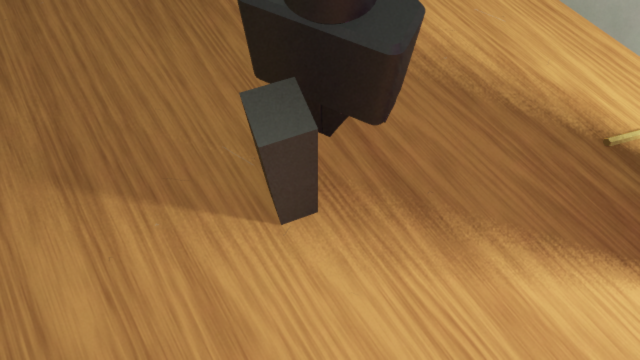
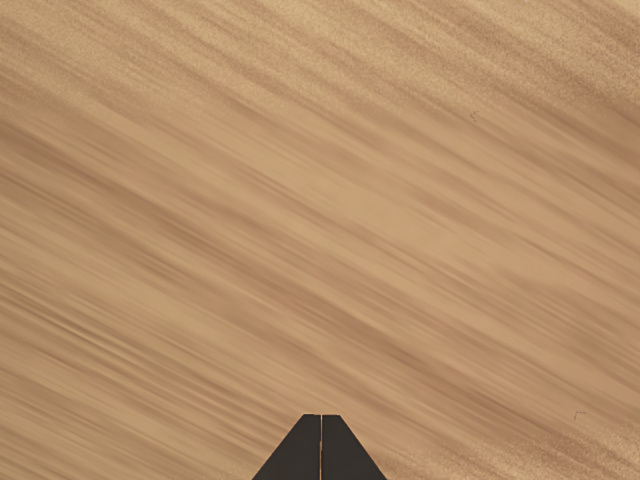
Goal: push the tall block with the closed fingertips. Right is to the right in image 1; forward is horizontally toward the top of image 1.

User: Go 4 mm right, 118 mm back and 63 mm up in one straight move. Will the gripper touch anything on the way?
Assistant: Yes
